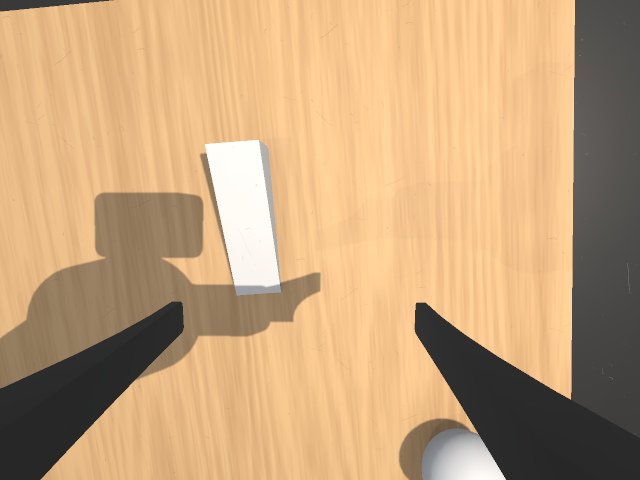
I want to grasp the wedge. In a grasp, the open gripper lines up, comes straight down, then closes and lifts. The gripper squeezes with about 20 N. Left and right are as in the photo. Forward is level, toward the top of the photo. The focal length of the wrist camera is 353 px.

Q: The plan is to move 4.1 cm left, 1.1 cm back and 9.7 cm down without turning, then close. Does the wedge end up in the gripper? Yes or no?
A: No

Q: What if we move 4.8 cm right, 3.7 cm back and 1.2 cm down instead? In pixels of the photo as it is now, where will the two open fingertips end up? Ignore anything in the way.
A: (303, 385) and (511, 386)

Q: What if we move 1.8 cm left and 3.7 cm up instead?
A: (74, 358) and (385, 359)

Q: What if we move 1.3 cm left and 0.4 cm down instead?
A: (156, 311) and (381, 312)

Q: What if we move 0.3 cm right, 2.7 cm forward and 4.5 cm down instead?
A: (220, 236) and (400, 236)

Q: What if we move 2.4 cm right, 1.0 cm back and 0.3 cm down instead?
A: (246, 336) and (471, 338)

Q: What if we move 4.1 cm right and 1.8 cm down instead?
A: (289, 302) and (496, 303)

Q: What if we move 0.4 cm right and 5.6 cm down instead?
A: (230, 281) and (397, 281)
